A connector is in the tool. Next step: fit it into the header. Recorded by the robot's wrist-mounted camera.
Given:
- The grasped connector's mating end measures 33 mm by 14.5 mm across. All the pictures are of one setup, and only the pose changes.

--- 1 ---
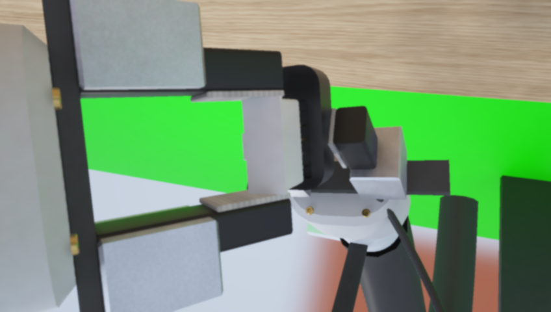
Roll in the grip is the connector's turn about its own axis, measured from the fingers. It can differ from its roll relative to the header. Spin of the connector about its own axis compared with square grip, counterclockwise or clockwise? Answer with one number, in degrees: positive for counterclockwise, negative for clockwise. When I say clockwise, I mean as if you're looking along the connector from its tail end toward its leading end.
0.0

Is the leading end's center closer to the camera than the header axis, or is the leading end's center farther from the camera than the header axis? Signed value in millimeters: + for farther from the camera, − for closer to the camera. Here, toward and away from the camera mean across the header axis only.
0.0

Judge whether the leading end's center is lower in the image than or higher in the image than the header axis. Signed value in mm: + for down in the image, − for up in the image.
0.0

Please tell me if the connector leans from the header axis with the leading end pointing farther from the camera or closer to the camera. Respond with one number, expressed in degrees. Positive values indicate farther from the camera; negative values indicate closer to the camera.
0.0
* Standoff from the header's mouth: 9.7 mm

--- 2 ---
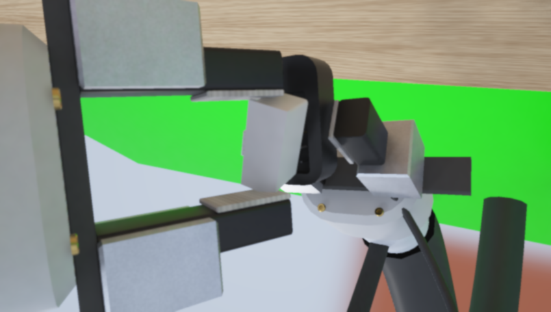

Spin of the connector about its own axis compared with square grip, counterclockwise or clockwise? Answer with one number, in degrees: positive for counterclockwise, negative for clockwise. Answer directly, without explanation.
-20.3

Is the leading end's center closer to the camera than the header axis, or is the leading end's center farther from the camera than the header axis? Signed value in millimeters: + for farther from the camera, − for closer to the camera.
0.1

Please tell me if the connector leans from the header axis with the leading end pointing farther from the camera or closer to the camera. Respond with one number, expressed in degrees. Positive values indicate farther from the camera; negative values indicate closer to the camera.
0.1
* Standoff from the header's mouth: 4.7 mm

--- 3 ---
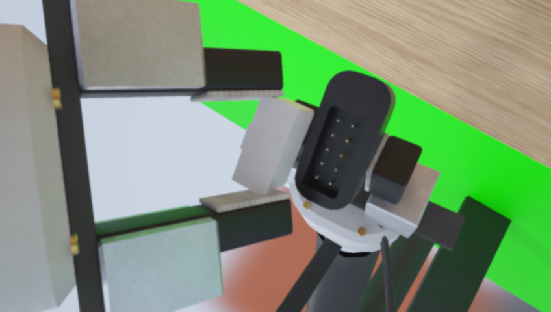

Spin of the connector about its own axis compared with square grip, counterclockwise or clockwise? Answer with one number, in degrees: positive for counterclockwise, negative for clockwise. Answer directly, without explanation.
-26.5

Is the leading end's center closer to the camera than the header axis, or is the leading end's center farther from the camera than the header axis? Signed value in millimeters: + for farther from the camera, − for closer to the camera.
18.2

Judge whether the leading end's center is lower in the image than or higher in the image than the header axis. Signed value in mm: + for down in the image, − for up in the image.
-9.4

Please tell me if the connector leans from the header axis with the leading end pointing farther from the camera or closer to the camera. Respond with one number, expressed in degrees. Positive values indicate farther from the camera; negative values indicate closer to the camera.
0.0
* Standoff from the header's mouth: 0.2 mm
